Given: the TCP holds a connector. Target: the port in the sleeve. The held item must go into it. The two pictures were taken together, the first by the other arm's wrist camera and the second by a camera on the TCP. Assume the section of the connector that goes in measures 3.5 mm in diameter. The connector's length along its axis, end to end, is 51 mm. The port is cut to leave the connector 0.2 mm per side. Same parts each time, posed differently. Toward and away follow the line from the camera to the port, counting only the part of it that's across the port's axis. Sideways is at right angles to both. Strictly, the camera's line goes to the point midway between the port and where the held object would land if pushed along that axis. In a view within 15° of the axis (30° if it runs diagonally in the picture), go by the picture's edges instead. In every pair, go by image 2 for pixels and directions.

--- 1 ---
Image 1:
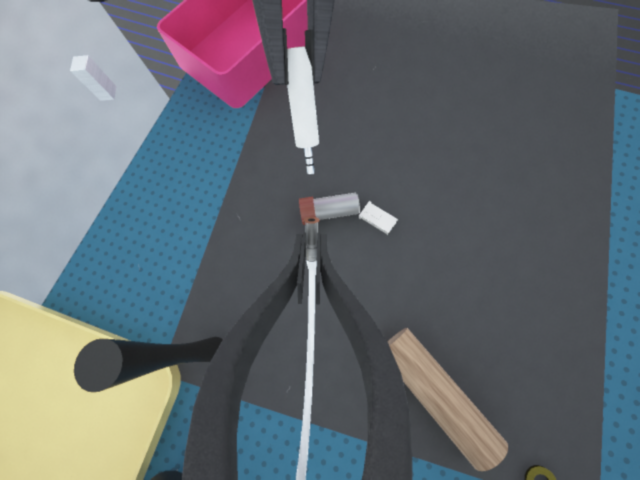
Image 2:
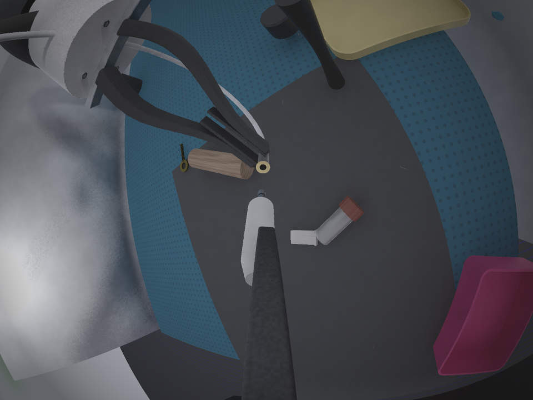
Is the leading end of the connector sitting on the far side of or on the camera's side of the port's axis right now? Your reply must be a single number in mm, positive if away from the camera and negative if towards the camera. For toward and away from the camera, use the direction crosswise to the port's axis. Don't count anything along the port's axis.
0.0
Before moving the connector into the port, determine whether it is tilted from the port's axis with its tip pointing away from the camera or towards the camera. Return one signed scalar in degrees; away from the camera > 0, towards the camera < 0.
+7
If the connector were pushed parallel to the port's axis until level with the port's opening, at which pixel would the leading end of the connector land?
(263, 167)

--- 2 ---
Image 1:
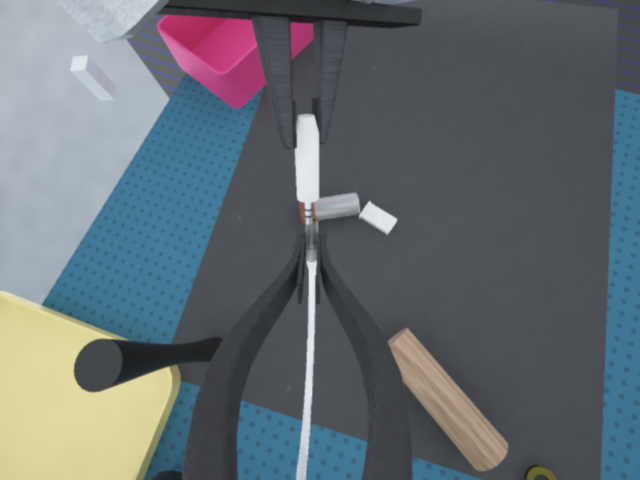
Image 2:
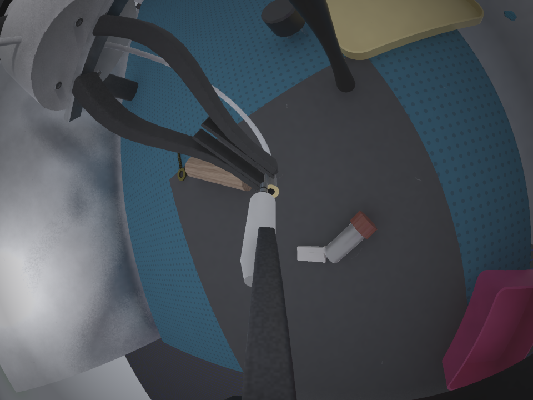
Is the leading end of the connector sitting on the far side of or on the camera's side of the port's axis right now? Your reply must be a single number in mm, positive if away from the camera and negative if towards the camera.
-4.2
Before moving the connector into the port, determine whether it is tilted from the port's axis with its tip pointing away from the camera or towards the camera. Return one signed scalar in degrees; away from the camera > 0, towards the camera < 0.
+2
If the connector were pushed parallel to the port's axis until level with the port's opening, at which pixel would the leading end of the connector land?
(264, 184)

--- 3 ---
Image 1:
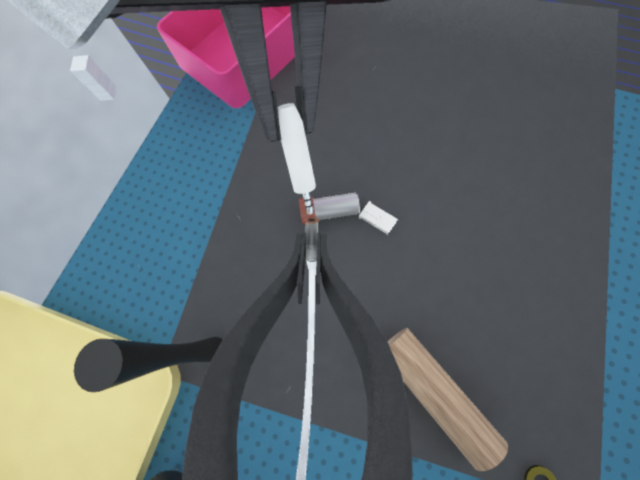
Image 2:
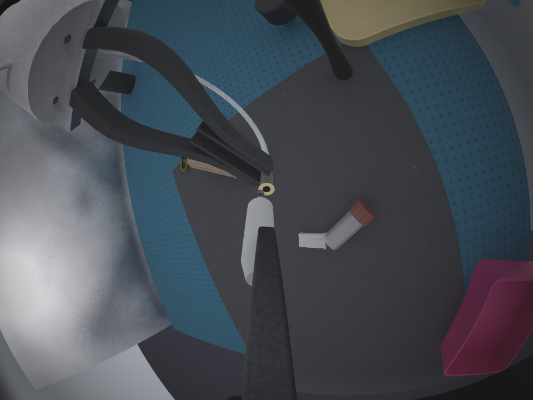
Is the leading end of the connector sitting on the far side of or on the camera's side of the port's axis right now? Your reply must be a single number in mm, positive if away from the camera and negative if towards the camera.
-2.5
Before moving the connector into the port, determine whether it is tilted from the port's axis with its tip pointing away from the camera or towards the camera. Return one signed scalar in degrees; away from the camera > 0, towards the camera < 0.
+13
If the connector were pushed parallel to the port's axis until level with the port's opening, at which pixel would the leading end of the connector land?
(261, 185)

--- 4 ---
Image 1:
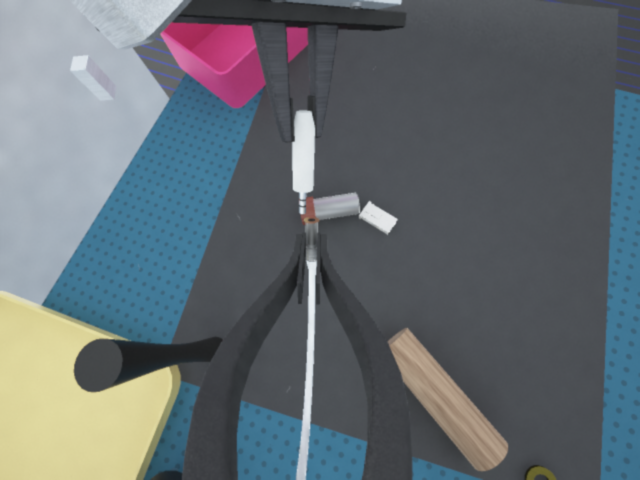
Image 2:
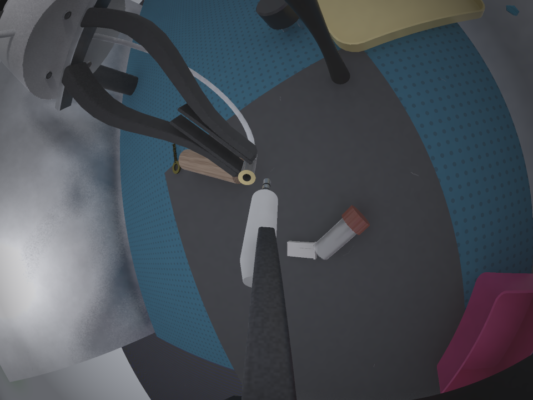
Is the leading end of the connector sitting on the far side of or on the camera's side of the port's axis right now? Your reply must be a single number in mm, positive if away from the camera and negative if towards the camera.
+0.2
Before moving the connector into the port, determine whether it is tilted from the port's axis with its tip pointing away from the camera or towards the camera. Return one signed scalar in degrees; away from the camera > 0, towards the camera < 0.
-1
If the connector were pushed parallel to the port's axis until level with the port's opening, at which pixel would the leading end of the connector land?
(267, 180)

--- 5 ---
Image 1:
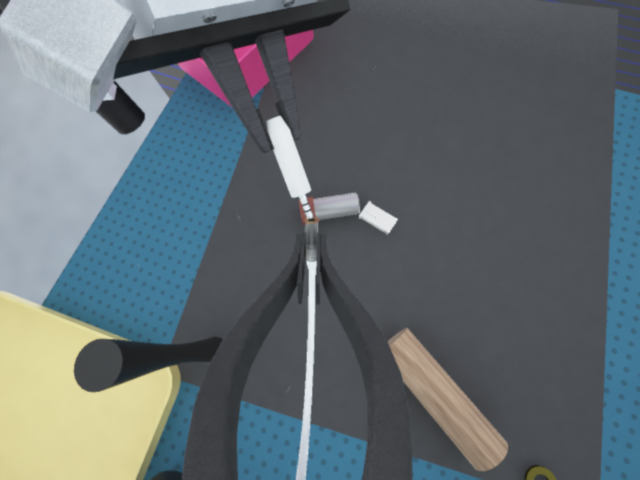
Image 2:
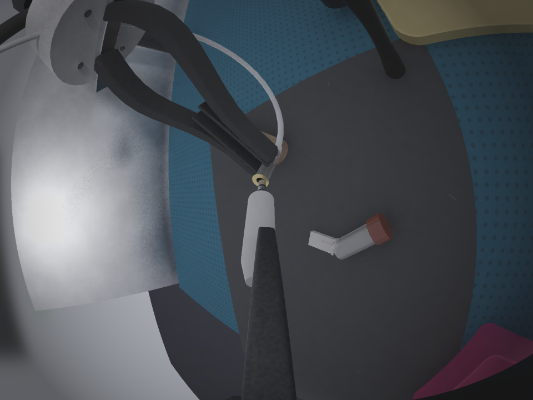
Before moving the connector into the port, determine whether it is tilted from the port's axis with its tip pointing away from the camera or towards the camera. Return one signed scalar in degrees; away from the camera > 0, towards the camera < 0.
+16
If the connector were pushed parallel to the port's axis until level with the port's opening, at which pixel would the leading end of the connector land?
(262, 181)
